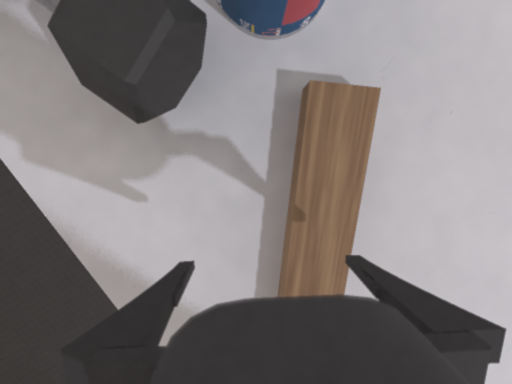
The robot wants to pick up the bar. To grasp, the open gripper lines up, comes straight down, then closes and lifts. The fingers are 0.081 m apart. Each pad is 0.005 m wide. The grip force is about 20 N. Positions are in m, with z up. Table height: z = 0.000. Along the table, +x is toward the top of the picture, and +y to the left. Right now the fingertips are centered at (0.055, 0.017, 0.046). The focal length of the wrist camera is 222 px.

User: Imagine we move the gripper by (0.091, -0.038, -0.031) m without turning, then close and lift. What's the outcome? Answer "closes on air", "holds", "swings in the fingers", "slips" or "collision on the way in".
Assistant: holds

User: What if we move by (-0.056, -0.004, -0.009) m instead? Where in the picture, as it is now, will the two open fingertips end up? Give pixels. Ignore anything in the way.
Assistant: (209, 339) and (339, 334)

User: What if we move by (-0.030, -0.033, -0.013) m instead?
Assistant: (256, 298) and (385, 293)

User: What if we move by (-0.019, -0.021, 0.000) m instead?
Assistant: (235, 295) and (379, 289)

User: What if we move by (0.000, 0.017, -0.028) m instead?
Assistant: (179, 243) and (302, 238)

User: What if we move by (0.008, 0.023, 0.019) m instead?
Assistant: (130, 269) and (314, 262)

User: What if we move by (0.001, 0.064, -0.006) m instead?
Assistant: (80, 258) and (228, 253)

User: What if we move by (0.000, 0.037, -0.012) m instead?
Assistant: (135, 255) and (275, 250)
